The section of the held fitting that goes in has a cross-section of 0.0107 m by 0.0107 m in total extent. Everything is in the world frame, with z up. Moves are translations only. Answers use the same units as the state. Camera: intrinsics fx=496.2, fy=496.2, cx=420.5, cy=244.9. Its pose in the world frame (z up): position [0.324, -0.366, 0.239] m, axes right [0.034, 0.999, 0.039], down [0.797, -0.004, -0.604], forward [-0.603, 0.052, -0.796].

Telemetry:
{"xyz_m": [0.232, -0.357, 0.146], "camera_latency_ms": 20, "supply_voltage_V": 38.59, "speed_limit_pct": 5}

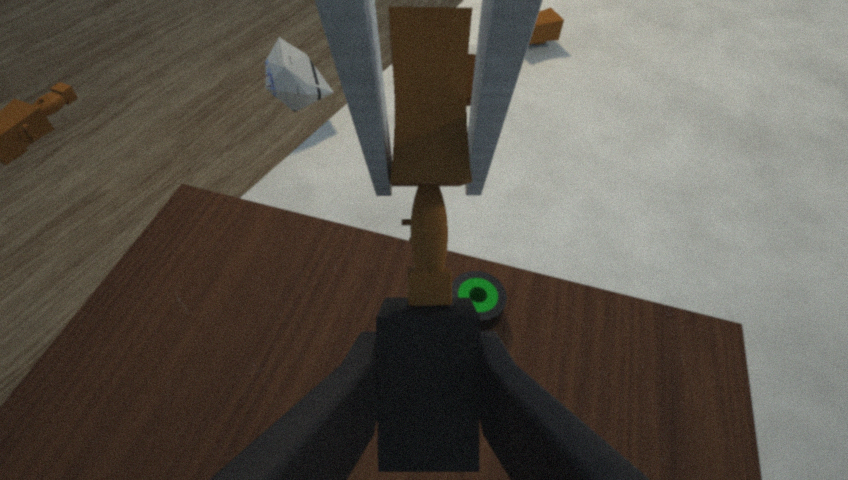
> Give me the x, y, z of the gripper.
[0.232, -0.357, 0.146]
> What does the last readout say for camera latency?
20 ms
